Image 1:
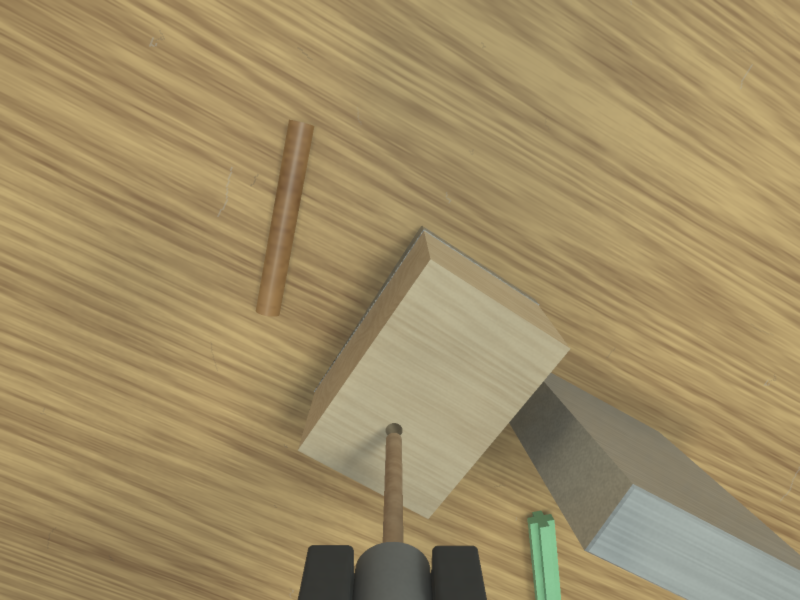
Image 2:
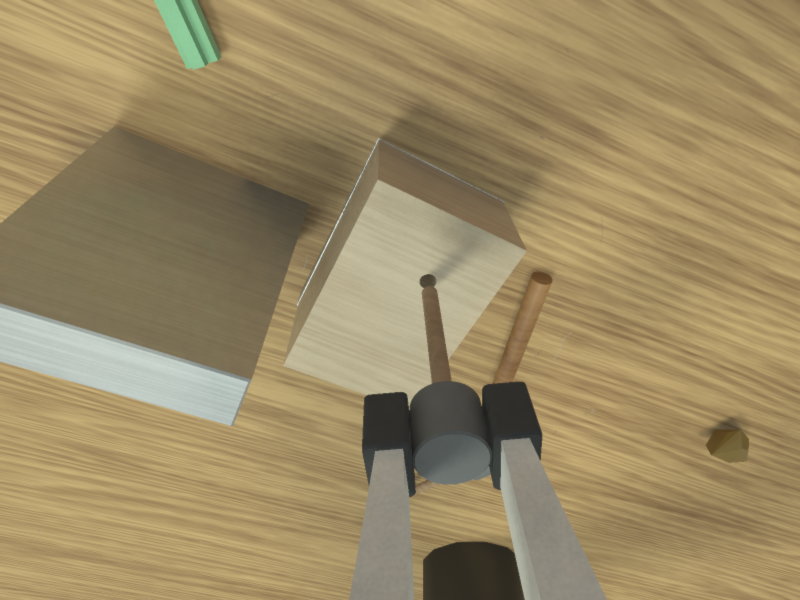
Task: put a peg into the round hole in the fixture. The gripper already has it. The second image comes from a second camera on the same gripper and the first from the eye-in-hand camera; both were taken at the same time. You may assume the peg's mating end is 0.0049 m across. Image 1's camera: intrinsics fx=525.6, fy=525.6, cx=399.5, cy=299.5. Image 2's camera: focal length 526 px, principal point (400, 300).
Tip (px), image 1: (393, 439)
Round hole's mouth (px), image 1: (394, 430)
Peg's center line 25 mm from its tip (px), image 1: (393, 495)
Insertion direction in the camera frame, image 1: [-0.01, -0.34, 0.94]
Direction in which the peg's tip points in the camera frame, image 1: [-0.01, -0.34, 0.94]
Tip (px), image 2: (429, 292)
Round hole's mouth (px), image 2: (428, 281)
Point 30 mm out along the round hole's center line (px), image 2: (435, 339)
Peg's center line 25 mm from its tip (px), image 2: (436, 342)
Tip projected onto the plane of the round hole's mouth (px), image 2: (428, 283)
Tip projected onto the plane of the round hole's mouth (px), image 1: (393, 428)
